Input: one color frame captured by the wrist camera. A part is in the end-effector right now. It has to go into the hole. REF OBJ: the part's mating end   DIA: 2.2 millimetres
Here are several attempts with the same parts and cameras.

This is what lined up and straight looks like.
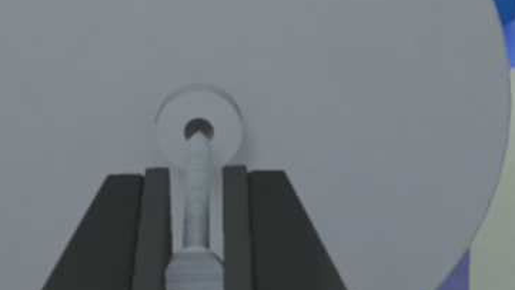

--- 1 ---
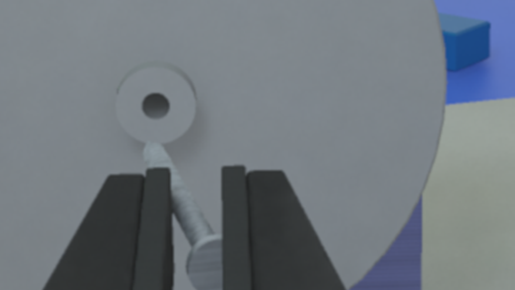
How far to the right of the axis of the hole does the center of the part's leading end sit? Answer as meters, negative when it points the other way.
-0.0003
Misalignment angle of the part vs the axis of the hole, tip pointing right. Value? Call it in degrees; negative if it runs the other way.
-12.6
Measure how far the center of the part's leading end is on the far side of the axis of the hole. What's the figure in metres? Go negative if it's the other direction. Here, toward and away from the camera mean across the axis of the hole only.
0.0001
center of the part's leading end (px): (148, 143)
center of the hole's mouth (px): (155, 106)
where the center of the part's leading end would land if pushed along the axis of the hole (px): (152, 106)
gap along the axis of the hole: 0.0118 m

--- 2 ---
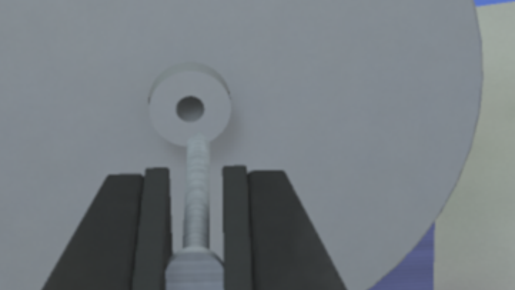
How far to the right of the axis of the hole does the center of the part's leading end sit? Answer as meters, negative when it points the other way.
0.0007
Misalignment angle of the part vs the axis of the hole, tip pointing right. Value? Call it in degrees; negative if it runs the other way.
2.6
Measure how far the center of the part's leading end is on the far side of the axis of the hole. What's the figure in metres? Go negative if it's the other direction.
-0.0010
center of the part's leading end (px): (198, 132)
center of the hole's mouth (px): (190, 109)
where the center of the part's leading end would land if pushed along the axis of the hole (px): (195, 99)
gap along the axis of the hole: 0.0081 m

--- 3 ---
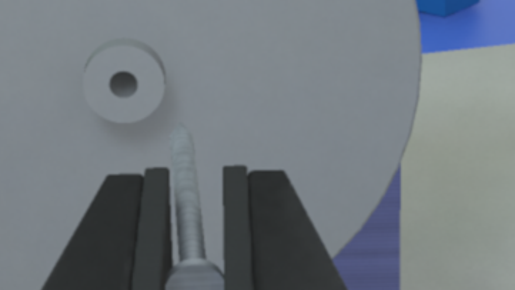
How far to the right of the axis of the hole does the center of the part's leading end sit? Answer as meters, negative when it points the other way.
0.0062
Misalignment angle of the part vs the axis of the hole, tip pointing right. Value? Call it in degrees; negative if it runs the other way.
-3.9
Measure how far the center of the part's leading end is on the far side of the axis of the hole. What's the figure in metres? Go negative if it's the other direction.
0.0002
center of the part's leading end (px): (180, 123)
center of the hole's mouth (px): (123, 84)
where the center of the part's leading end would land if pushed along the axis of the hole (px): (182, 93)
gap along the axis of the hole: 0.0087 m

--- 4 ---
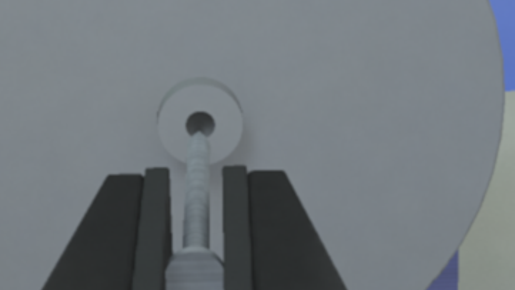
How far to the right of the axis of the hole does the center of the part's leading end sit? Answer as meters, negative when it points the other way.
-0.0002
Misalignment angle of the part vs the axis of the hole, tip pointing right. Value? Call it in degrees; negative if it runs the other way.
2.0
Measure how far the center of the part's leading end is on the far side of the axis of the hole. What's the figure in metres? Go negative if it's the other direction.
-0.0001
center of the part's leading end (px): (198, 132)
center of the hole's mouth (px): (200, 125)
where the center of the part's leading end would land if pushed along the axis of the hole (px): (198, 124)
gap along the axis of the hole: 0.0024 m

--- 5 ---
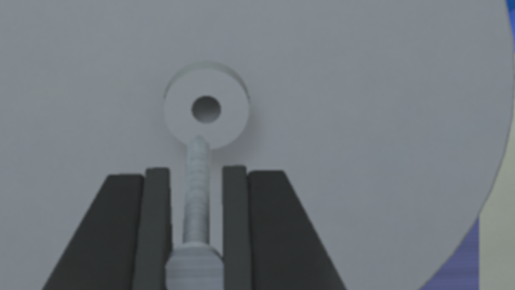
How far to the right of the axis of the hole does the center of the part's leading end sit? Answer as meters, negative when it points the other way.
-0.0007
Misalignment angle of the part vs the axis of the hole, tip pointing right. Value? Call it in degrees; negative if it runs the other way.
0.1
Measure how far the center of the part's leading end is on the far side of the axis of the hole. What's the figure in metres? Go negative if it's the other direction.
0.0021
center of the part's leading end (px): (199, 136)
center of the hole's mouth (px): (206, 109)
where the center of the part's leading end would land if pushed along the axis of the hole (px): (199, 129)
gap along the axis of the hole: 0.0018 m

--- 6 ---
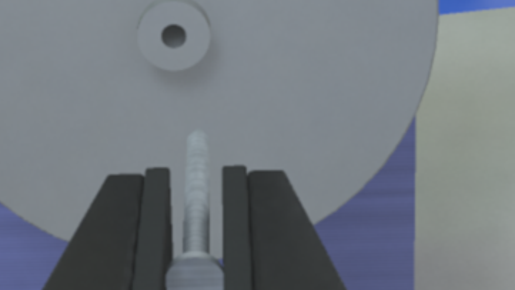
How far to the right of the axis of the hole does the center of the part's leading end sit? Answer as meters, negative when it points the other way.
0.0032
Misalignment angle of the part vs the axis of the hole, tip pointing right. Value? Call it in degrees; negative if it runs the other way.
-0.1
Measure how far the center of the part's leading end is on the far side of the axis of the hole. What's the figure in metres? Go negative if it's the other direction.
-0.0004
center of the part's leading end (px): (198, 128)
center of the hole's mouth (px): (173, 36)
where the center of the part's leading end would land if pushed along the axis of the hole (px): (200, 34)
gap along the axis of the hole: 0.0285 m

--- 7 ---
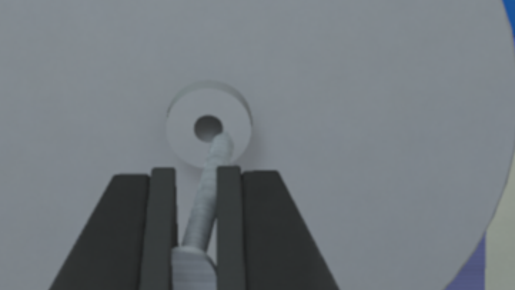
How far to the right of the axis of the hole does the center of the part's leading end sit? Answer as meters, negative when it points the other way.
0.0018
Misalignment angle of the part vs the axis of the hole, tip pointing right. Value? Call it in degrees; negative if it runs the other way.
4.4
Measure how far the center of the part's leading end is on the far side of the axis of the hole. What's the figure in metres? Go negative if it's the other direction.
-0.0005
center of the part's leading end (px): (226, 132)
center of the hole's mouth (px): (208, 128)
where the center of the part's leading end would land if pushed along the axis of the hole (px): (226, 125)
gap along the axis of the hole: 0.0018 m
